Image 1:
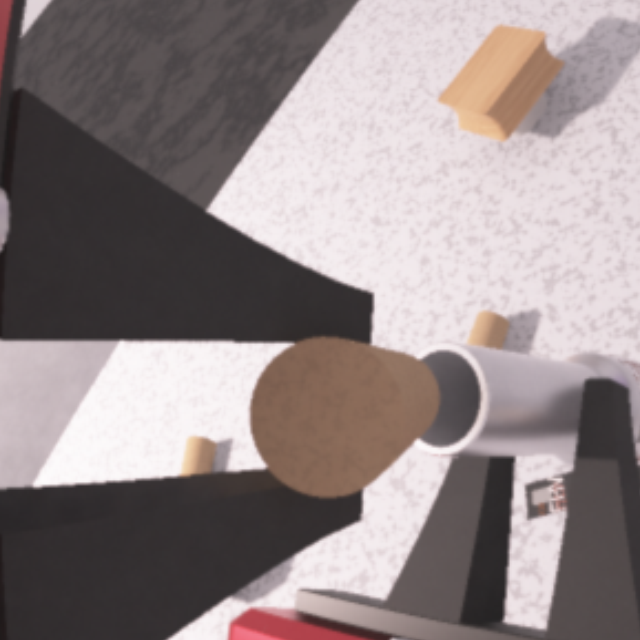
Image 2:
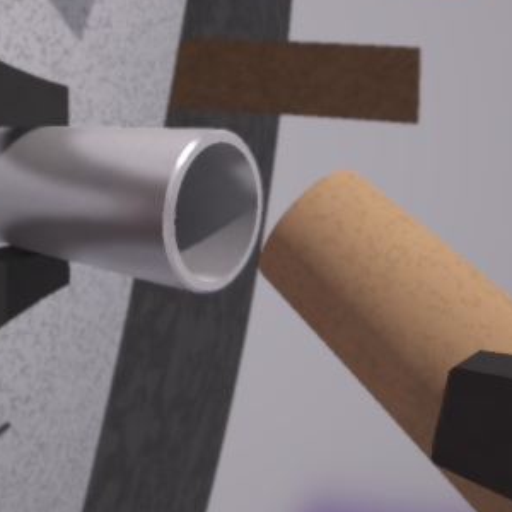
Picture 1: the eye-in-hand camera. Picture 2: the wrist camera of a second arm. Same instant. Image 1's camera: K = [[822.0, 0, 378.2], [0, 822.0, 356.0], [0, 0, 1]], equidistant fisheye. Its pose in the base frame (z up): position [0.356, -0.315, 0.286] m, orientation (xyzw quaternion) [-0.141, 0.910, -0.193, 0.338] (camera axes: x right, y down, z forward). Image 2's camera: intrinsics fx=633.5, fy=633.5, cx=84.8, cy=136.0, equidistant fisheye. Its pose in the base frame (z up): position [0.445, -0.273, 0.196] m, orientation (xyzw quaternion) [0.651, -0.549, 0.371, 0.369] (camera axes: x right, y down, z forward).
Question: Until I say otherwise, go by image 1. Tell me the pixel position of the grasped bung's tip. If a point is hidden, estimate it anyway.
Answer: (392, 397)

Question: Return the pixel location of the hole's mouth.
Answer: (440, 398)

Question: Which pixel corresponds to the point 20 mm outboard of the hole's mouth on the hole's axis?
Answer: (362, 392)

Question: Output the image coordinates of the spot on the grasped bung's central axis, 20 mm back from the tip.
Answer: (369, 404)

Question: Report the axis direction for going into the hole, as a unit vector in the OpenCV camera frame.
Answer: [0.66, 0.09, 0.74]

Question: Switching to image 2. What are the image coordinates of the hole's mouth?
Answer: (219, 212)

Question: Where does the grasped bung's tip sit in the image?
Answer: (311, 226)

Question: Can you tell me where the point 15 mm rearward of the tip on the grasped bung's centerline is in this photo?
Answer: (408, 316)

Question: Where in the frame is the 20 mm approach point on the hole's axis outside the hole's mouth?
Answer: (370, 229)

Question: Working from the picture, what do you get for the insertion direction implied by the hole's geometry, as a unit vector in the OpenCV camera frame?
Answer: [-0.66, -0.02, 0.75]

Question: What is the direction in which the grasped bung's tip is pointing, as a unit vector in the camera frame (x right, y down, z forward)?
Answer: [-0.49, -0.54, 0.68]

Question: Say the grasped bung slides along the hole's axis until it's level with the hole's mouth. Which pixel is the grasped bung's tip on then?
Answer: (217, 214)

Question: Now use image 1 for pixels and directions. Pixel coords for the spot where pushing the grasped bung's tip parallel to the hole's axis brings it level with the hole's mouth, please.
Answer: (441, 401)

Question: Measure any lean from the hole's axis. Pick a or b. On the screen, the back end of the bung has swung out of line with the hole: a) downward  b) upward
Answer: a

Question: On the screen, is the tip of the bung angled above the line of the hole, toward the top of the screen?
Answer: Yes

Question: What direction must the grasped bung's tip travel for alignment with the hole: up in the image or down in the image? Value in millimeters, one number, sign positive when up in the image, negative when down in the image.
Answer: 0.5

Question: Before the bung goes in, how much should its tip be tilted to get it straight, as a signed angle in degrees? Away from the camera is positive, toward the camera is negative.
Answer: -32°

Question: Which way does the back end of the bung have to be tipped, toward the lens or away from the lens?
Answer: Away from the lens

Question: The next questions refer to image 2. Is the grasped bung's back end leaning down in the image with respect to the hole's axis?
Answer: yes
